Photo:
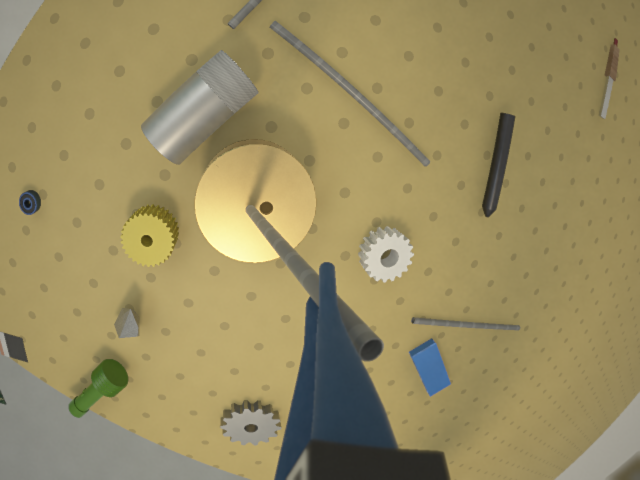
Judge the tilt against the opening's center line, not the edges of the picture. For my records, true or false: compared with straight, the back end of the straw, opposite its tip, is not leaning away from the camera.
True
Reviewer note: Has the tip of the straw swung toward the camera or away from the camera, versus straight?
The tip has swung 3° away from the camera.
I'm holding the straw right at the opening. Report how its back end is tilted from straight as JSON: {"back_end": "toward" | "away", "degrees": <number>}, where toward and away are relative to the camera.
{"back_end": "toward", "degrees": 3}
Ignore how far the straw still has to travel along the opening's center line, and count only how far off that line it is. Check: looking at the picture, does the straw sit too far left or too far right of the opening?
Too far left
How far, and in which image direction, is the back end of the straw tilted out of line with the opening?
9° to the right
